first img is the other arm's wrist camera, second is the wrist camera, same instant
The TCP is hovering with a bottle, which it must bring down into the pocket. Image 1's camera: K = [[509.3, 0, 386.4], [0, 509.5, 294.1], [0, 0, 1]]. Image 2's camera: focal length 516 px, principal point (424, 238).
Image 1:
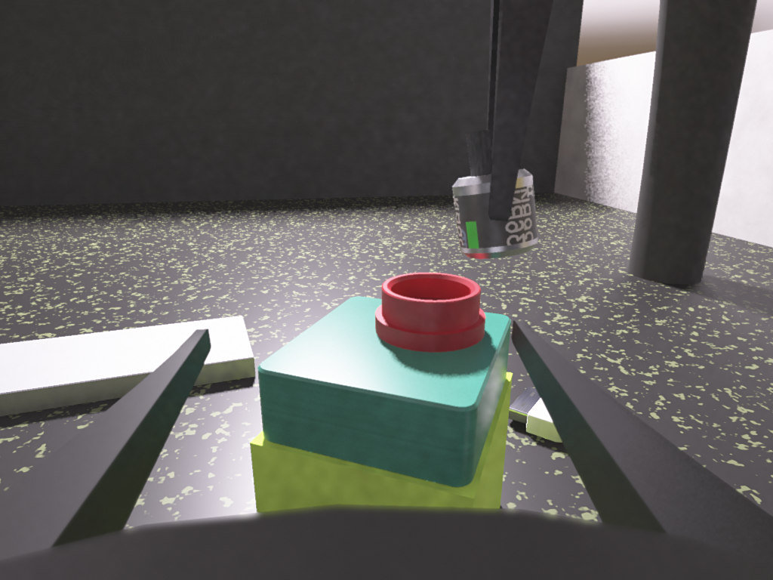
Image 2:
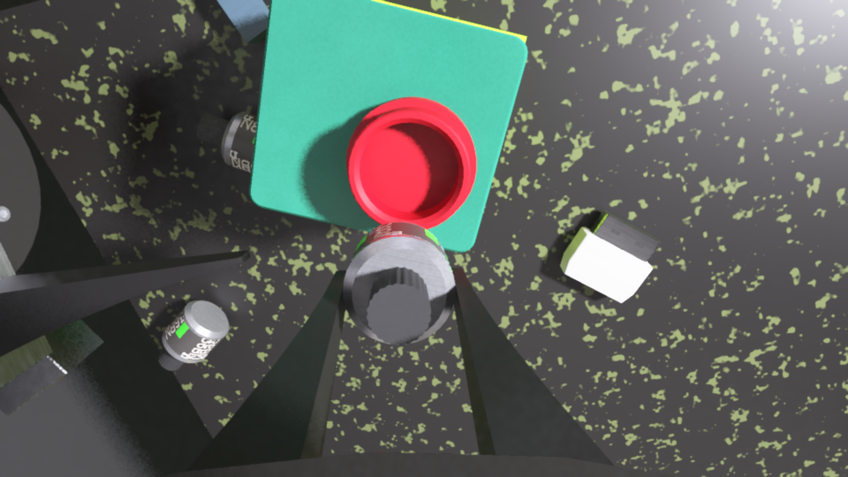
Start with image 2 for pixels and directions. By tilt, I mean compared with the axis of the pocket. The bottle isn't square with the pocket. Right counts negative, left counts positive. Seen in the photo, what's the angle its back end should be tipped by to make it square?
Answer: 2°

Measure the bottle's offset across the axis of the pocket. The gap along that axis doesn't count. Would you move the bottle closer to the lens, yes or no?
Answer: Yes

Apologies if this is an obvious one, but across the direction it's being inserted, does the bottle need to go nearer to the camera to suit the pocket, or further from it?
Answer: nearer

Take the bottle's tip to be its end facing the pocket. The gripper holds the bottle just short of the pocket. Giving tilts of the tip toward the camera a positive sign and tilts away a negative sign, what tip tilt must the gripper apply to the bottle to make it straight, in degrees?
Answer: +10°
